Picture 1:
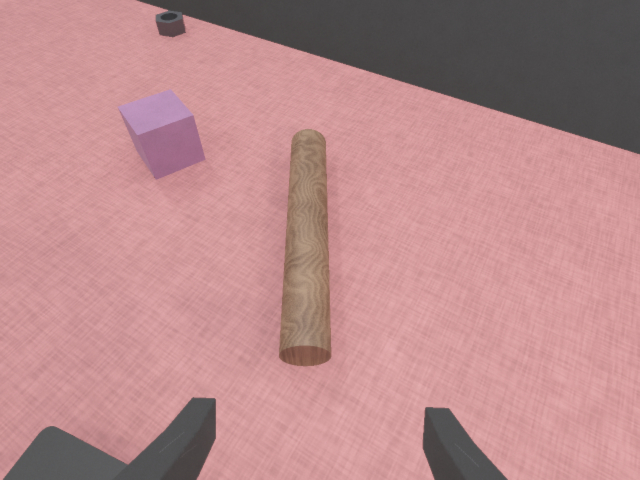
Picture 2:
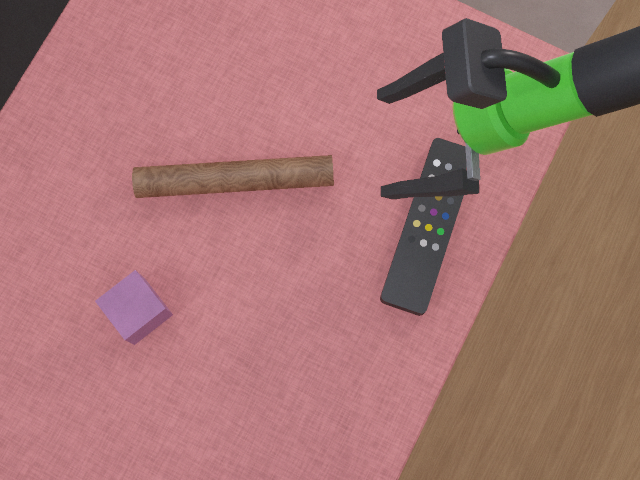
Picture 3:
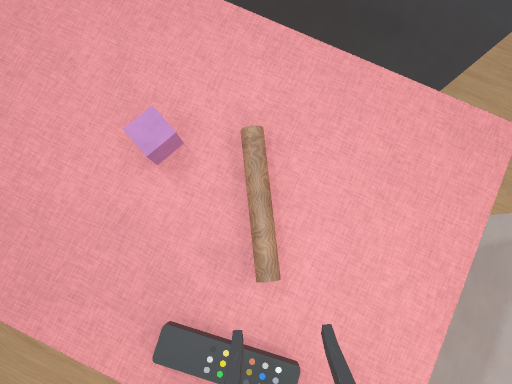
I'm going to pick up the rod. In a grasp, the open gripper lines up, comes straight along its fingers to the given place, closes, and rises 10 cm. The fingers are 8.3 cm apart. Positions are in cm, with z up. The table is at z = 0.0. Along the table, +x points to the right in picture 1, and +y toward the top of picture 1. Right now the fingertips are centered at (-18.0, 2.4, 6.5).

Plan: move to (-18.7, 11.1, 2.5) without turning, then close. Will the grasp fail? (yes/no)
no

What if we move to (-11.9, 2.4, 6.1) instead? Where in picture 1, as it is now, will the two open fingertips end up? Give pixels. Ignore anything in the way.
(367, 421) and (572, 430)

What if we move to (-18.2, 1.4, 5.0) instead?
(215, 454) and (416, 463)

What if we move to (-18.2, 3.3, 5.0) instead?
(221, 405) and (407, 413)

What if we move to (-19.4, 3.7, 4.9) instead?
(196, 398) and (380, 405)

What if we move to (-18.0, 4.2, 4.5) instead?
(230, 388) and (408, 396)

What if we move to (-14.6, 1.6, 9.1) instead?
(297, 421) and (544, 432)
